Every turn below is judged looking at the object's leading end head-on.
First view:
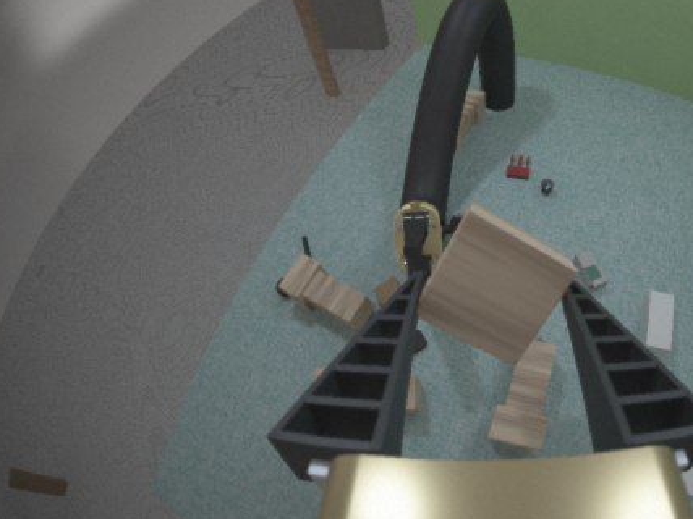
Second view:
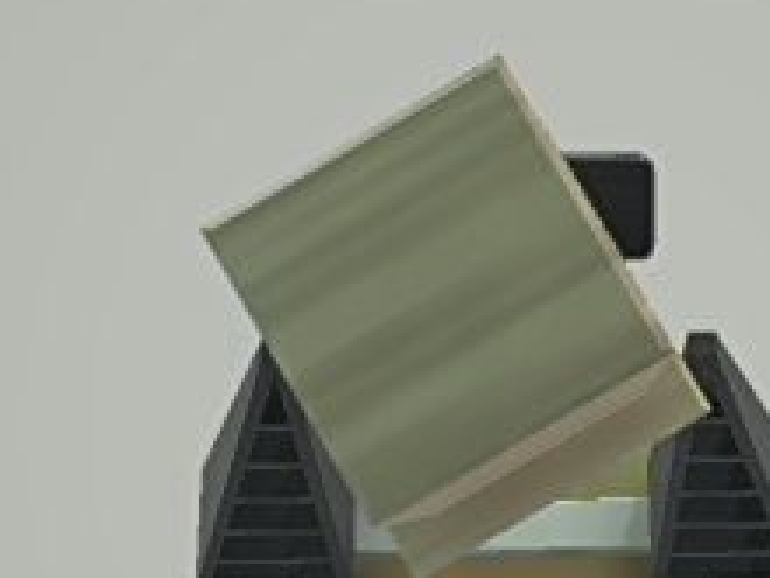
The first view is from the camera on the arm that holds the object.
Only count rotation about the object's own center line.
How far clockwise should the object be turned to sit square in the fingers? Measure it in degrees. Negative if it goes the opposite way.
+29

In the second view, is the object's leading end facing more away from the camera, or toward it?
toward
